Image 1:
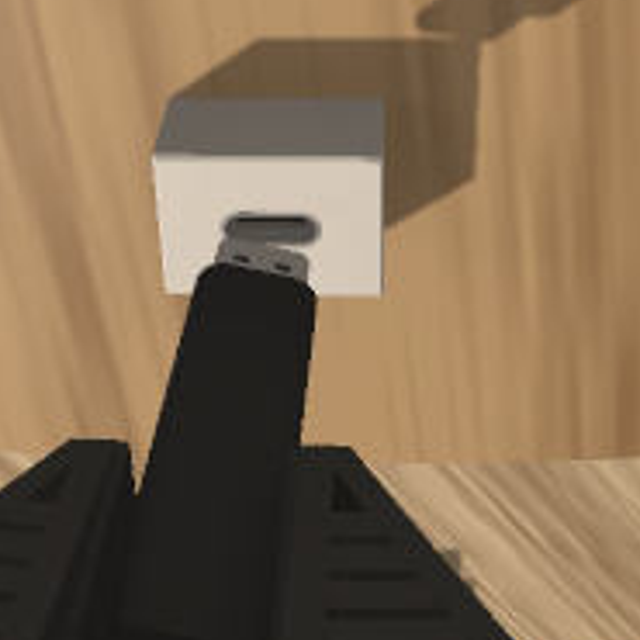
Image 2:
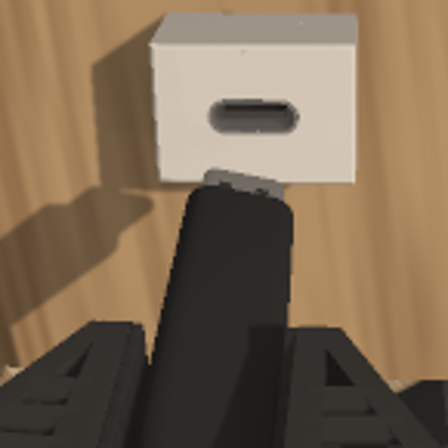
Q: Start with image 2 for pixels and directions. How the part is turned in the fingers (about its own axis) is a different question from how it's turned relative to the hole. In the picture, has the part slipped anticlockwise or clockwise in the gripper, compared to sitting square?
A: clockwise
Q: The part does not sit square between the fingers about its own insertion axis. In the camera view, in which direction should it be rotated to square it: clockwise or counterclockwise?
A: Counterclockwise
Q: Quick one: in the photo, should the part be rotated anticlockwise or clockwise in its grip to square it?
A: It should be rotated anticlockwise in its grip.
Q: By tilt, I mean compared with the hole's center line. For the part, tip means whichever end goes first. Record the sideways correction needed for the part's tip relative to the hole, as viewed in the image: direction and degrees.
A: Right, 2°
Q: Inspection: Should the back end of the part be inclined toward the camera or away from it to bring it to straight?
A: The back end should be inclined 2° toward the camera.
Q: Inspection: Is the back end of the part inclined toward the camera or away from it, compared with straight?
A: The back end is inclined 2° away from the camera.
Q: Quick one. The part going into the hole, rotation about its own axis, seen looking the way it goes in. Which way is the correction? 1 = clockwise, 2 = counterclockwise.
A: 2
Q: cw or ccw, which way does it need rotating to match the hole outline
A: ccw
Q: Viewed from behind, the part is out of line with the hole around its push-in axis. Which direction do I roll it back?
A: Counterclockwise
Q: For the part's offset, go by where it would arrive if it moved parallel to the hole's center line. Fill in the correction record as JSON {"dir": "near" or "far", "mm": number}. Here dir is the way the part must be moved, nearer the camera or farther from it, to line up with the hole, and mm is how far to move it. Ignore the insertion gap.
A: {"dir": "near", "mm": 3.4}
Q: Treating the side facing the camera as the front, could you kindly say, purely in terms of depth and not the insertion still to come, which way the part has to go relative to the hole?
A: Toward the front
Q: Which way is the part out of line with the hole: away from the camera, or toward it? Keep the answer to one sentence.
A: It is out of line away from the camera.
